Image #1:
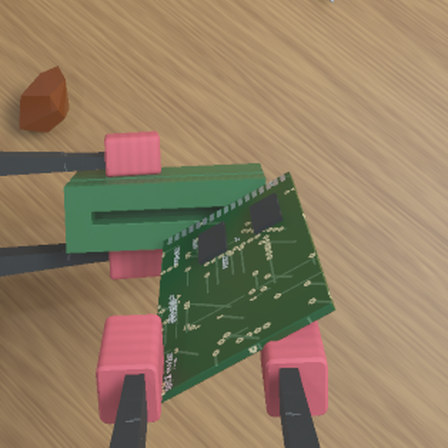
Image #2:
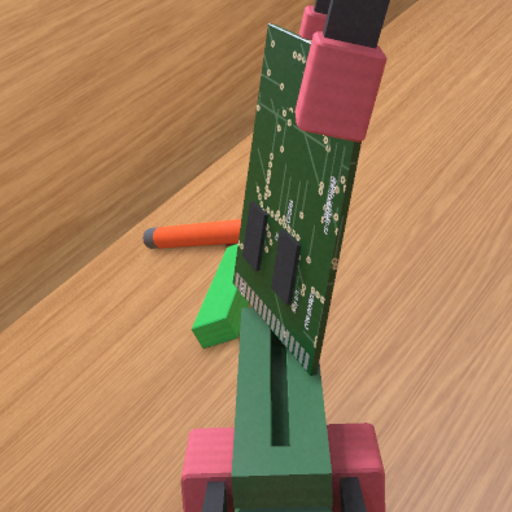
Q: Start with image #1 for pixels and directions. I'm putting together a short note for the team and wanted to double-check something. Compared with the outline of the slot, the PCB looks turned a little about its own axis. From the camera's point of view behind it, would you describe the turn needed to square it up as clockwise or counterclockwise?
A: Clockwise
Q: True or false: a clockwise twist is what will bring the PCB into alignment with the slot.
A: True
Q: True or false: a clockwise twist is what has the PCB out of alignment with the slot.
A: False
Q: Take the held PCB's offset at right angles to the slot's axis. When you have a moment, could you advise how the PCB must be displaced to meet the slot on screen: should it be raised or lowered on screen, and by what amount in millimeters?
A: Lowered, 2.2 mm
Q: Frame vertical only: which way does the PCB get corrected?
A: Toward the bottom
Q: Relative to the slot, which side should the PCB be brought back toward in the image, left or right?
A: Left
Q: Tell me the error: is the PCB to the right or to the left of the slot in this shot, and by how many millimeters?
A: To the right, 15.3 millimeters
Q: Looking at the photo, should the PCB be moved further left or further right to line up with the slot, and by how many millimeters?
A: Further left, 15.3 mm
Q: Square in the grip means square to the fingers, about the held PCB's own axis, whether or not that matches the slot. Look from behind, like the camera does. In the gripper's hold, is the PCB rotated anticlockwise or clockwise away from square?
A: It's rotated anticlockwise by 28 degrees.
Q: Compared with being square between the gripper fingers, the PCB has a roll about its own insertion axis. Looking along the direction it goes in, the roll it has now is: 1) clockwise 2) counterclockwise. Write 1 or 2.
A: 2
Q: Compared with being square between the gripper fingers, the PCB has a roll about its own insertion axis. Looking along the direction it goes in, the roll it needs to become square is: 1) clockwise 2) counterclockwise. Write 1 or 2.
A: 1
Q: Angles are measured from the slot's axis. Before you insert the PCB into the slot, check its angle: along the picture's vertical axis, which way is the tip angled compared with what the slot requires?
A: Up
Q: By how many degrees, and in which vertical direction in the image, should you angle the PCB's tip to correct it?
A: 10° down
